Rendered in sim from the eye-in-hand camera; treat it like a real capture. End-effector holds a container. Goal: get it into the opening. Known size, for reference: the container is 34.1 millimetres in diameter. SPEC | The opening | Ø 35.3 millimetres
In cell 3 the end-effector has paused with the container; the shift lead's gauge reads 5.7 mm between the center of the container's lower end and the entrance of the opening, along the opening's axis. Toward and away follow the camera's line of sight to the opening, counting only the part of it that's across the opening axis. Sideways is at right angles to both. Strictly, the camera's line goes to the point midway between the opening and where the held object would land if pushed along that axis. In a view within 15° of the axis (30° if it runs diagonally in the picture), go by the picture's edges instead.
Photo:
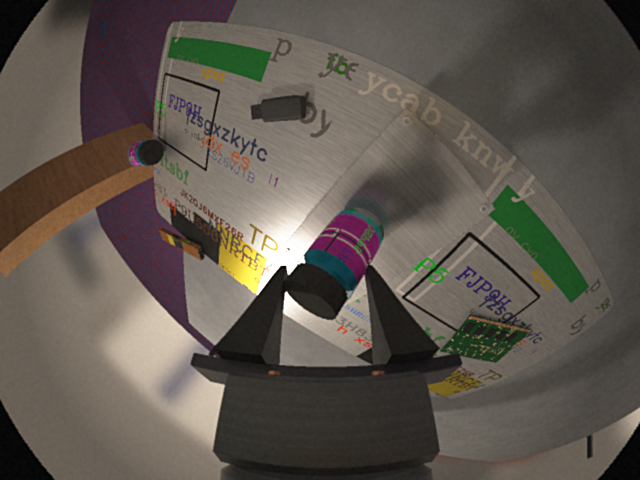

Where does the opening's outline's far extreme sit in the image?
(347, 249)

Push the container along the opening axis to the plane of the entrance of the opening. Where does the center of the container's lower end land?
(361, 225)

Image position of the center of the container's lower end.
(358, 229)

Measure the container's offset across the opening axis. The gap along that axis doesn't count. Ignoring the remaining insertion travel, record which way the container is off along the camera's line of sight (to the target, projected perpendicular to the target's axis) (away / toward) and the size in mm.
Toward, 6 mm

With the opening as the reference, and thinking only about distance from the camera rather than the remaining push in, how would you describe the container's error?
Closer to the camera than the target

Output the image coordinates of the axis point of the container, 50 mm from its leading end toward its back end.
(315, 291)

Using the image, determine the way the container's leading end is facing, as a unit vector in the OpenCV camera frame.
[0.52, -0.65, 0.55]

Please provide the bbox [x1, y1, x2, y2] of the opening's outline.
[333, 207, 383, 253]

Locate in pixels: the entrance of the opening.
(357, 231)

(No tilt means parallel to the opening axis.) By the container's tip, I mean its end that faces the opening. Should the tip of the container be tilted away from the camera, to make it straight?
Yes

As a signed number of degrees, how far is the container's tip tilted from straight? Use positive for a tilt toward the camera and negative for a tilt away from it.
+17°

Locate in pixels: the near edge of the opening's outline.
(369, 211)

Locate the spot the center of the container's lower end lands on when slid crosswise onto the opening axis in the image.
(355, 236)

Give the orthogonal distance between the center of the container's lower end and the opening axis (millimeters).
6 mm
